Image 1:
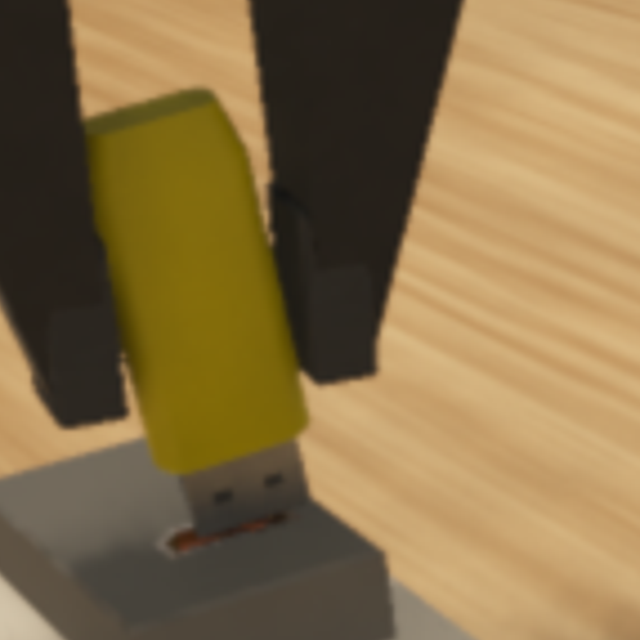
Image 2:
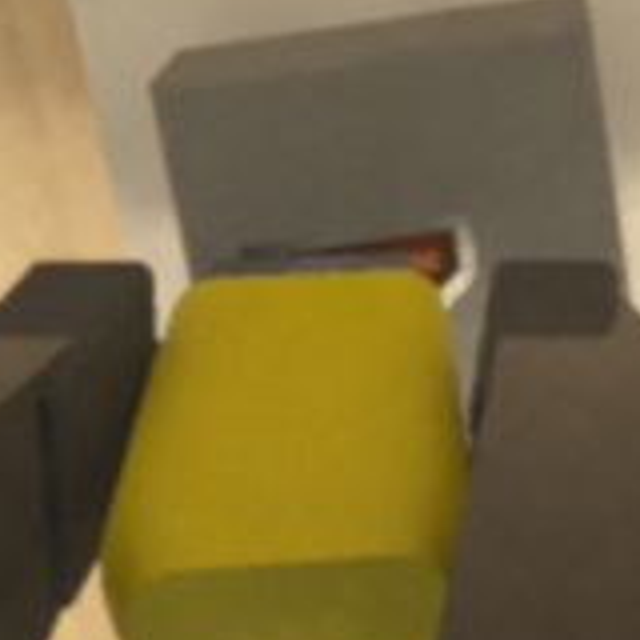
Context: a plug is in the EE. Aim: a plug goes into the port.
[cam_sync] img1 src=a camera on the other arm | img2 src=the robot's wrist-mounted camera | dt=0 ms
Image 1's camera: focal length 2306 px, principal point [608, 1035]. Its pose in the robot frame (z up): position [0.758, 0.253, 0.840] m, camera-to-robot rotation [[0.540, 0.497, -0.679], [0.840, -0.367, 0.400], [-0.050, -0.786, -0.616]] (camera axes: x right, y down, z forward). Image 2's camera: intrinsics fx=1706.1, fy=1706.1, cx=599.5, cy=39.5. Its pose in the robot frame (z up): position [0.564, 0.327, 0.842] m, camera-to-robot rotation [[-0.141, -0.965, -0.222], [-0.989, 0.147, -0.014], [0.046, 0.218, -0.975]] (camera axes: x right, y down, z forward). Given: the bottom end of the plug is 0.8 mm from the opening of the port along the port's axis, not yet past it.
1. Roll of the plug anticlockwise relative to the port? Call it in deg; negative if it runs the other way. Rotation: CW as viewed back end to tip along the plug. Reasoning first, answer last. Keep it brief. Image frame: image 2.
Across its tip, its midline runs from [213, 289] to [409, 280]
Matched to the port, that would run from [215, 302] to [408, 267]
So it's rolled about 8° clockwise
So: -8

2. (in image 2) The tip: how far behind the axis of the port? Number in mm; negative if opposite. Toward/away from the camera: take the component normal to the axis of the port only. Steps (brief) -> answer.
Image 2: tip at [312, 284], port at [361, 276]
Image 1: tip at [250, 513], port at [224, 528]
Let g be the gap along the axis, d the offset away from image 2's camera, and s the offset to the right in image 2
s ≈ -3.2 mm
In image 2 it looks 1.4 mm out along the axis: 0.36 g + 0.93 d + 0.03 s = 1.4
In image 1 it looks 1.2 mm out along the axis: 0.91 g + 0.42 d + 0.03 s = 1.2
Solving: g = 0.8 mm, d = 1.3 mm
So: 1.3

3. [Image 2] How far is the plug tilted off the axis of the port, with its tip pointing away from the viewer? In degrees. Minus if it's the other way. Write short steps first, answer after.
Tip at [312, 284]
30 mm back along its center line: [300, 468]
If it were straight, that would be at [248, 479]
The difference has a component of 22.6 px toward the viewer
At about 16.7 px/mm, that's 22.6 / 16.7 = 1.4 mm
Its back end leans asin(1.4 / 30) = 3° that way, so its tip points away from the viewer
So: 3

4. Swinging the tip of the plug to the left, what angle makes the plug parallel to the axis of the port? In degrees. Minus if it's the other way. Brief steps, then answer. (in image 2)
Tip at [312, 284]
30 mm back along its center line: [300, 468]
If it were straight, that would be at [248, 479]
The difference has a component of 47.1 px to the right
At about 18.22 px/mm, that's 47.1 / 18.22 = 2.6 mm
Its back end leans asin(2.6 / 30) = 5° that way, so its tip points to the left
So: -5

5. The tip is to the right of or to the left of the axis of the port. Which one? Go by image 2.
left

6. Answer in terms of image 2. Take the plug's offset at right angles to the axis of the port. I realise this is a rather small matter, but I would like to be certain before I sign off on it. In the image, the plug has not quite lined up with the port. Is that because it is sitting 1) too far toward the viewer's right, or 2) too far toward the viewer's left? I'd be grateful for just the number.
2

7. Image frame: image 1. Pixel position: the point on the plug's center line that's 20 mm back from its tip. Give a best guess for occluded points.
[209, 353]

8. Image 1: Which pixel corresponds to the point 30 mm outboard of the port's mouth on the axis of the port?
[182, 272]

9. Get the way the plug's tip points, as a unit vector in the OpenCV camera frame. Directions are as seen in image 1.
[0.13, 0.75, 0.65]

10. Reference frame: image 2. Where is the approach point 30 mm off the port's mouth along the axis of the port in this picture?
[312, 466]

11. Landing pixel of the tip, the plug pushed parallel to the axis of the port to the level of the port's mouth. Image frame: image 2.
[313, 280]

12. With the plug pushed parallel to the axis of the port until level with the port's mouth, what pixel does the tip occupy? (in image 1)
[251, 520]

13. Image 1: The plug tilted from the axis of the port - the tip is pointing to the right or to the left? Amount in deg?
right, 5°

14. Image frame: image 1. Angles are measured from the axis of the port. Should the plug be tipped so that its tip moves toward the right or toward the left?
Its tip should move toward the left.
